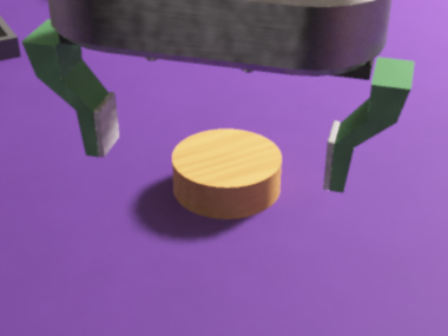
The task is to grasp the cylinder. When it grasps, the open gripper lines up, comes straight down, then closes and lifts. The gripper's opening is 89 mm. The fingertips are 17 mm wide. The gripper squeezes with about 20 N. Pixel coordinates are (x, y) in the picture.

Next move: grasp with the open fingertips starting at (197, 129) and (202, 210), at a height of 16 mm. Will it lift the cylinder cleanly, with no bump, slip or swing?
Yes
